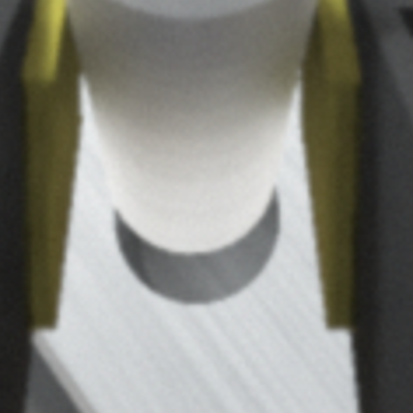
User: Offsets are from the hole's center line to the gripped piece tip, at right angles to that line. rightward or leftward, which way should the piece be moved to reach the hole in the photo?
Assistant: leftward

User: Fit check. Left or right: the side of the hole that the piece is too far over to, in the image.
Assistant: Right

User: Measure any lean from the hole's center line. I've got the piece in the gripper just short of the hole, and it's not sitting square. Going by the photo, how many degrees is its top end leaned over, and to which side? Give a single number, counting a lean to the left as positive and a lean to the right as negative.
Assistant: -6.9°

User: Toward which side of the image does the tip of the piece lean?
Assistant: Left

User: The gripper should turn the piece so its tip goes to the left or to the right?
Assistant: So the tip goes to the right.

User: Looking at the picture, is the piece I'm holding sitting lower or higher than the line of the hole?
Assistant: lower

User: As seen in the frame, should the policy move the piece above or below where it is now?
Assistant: Above
